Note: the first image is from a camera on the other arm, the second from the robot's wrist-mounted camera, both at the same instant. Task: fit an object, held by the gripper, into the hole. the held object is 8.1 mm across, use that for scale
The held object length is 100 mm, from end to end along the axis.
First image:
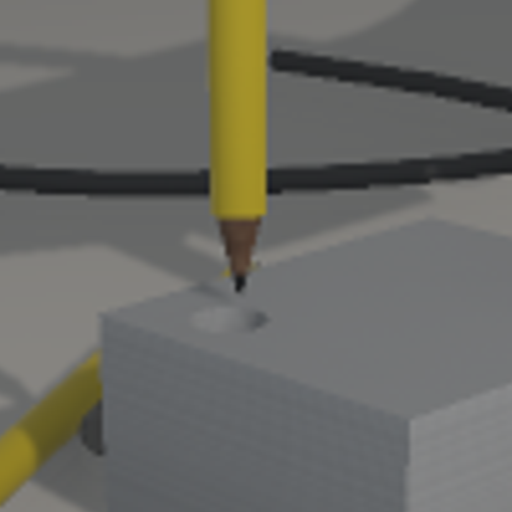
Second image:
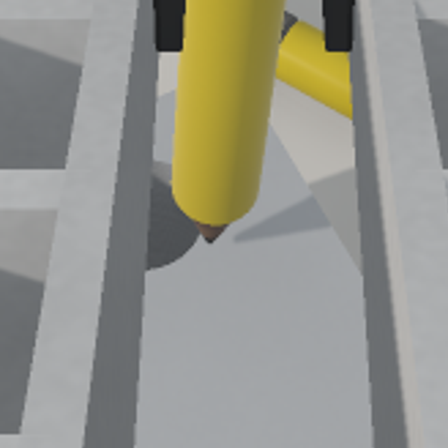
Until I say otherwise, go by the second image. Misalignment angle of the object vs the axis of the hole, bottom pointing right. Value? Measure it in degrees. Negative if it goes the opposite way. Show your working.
Bottom at (209, 240)
30 mm back along its center line: (226, 74)
If it were straight, that would be at (202, 72)
The difference has a component of 23.5 px right
At about 11.98 px/mm, that's 23.5 / 11.98 = 2.0 mm
Its back end leans asin(2.0 / 30) = 4° that way, so its bottom points left
=> -4
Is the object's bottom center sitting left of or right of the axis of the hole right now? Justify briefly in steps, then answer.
Bottom at (209, 240), hole at (145, 213)
Gap along the axis ≈ 1.7 mm
Pushed straight in, it lands at (210, 248)
Its miss has a component of 62.1 px right
Scale that way ≈ 10.16 px/mm
Offset = 62.1 / 10.16 = 6.1 mm
=> Right
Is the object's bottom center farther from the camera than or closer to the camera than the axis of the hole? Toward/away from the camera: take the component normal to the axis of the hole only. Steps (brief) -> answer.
The second image: bottom at (209, 240), hole at (145, 213)
The first image: bottom at (240, 292), hole at (227, 320)
Let g be the gap along the axis, d the offset away from the second image's camera, and s the offset to the right in the second image
s ≈ 6.1 mm
In the second image it looks -3.2 mm out along the axis: 0.46 g + 0.89 d - 0.04 s = -3.2
In the first image it looks 3.8 mm out along the axis: 0.95 g - 0.11 d + 0.28 s = 3.8
Solving: g = 1.7 mm, d = -4.2 mm
=> Closer
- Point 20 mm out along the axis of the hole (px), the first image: (227, 175)
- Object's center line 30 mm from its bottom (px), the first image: (237, 71)
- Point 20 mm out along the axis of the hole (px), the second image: (134, 107)
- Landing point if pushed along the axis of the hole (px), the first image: (240, 304)
